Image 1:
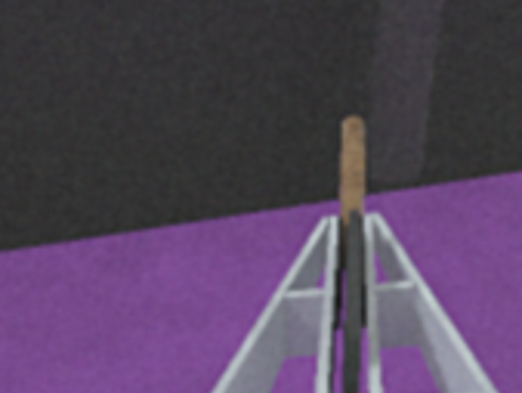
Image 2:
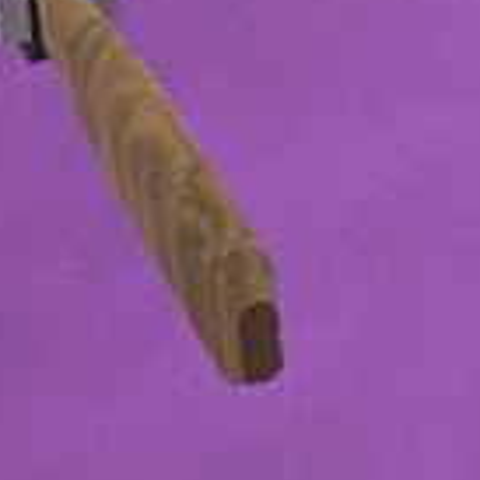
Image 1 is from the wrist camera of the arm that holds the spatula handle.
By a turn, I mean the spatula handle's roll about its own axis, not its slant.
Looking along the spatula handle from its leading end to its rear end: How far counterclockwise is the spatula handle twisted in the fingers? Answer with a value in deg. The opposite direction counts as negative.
4
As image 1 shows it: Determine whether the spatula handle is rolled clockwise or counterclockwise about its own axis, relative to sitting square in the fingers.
Clockwise
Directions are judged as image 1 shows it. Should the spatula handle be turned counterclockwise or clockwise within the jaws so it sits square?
Counterclockwise
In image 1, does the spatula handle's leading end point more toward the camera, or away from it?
Away
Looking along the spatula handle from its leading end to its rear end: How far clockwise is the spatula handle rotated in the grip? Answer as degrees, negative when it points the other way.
-4
